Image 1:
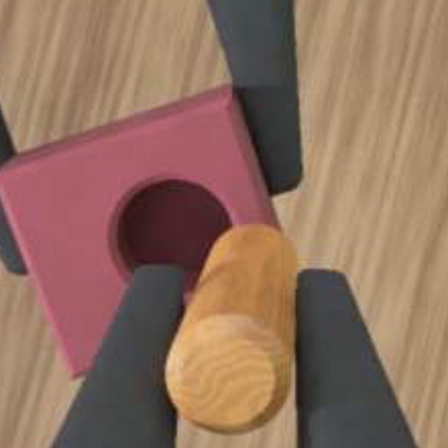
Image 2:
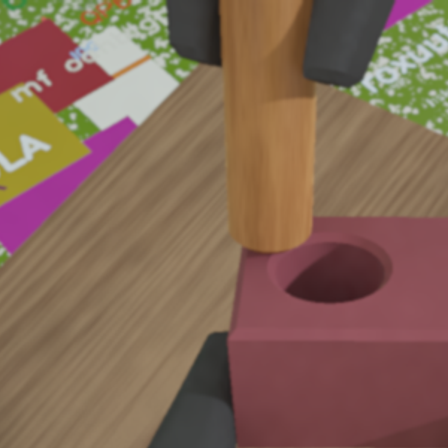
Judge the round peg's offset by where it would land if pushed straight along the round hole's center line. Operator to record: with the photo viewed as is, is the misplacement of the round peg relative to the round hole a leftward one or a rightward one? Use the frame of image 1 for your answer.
Rightward

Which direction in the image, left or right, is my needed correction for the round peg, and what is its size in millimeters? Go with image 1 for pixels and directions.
Left, 11 mm

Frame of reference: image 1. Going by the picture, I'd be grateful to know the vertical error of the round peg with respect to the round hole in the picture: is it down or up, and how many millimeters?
Down, 4 mm

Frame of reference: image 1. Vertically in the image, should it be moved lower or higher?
Higher

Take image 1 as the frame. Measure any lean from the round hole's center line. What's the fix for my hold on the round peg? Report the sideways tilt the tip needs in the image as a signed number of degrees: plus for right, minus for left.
-3.2°
